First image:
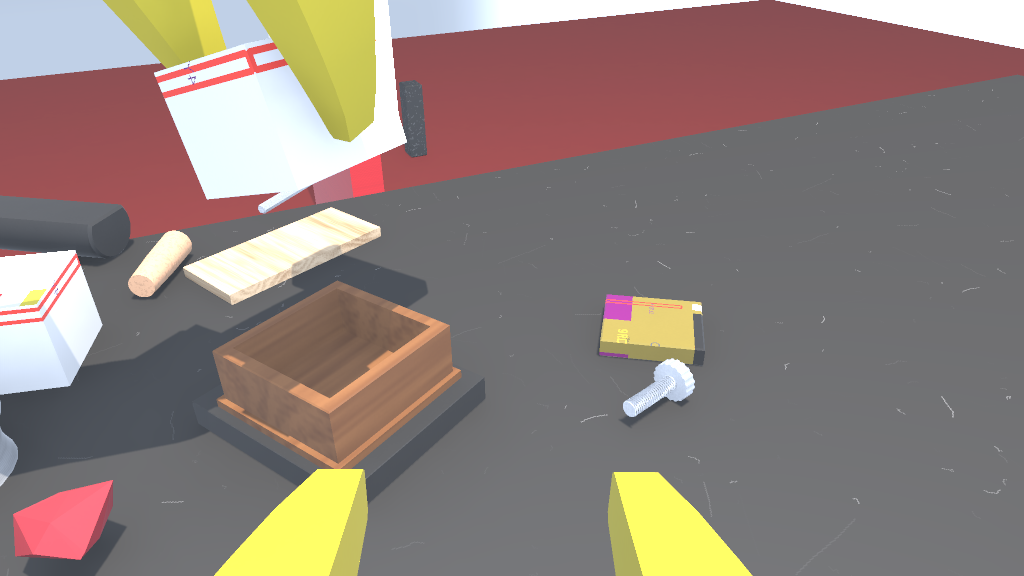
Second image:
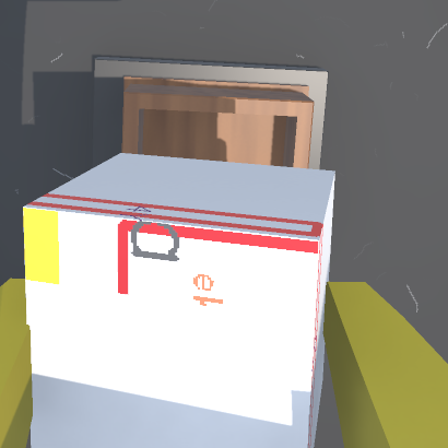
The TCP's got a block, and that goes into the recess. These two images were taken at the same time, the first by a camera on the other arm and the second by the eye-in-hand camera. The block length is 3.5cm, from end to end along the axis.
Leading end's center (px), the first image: (308, 170)
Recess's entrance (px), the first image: (333, 337)
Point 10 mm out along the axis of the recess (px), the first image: (329, 310)
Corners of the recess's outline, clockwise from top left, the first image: (232, 348), (336, 288), (430, 326), (329, 398)
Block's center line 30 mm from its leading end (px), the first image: (269, 63)
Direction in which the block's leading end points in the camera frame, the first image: [0.25, 0.90, 0.35]
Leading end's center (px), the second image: (220, 265)
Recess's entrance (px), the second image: (214, 189)
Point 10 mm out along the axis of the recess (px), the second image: (215, 199)
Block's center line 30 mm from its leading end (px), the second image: (172, 345)
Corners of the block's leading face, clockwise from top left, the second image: (121, 152), (335, 170), (322, 380), (121, 346)
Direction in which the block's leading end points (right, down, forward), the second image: [0.26, -0.16, 0.95]
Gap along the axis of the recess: 56.3 mm
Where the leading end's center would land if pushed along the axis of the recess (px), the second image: (211, 183)
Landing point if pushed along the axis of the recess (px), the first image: (335, 334)
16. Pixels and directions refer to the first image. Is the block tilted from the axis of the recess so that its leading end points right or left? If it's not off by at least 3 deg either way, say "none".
Right
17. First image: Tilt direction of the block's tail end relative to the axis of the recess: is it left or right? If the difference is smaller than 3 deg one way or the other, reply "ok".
Left
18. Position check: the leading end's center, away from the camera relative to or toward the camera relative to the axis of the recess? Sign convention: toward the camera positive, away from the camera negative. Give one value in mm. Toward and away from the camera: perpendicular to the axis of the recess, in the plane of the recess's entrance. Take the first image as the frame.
-1.5
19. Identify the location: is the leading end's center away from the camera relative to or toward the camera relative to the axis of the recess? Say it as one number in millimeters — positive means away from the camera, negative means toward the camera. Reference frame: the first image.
1.5
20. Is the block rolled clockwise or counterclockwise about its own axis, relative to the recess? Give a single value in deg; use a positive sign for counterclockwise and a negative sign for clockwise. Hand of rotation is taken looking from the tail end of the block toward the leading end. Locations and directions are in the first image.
2
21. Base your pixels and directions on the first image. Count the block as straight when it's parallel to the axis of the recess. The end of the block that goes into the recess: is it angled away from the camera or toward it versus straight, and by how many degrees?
Toward the camera, 13°
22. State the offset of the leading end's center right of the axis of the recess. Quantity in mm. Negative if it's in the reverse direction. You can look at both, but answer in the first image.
0.8
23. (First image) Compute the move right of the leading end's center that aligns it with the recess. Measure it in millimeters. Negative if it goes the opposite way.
-0.8
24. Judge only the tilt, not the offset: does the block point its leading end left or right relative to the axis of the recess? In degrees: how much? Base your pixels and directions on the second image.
Right, 16 deg
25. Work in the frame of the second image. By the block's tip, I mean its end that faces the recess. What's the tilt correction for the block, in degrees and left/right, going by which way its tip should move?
16° left
